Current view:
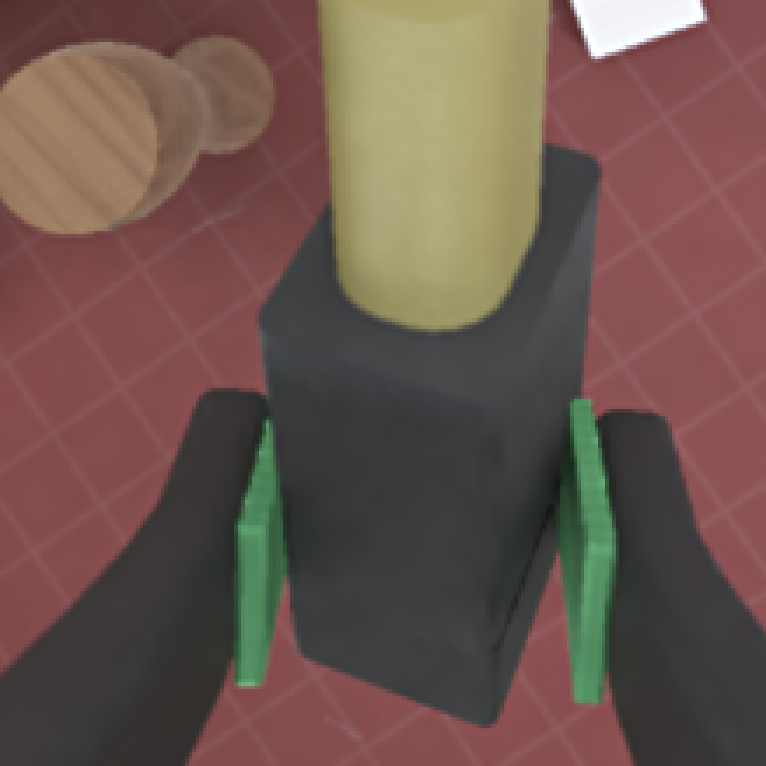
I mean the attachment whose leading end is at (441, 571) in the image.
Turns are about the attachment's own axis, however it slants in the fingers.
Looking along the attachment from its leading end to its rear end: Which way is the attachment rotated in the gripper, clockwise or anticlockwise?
anticlockwise

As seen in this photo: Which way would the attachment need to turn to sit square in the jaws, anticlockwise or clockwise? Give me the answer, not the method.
anticlockwise
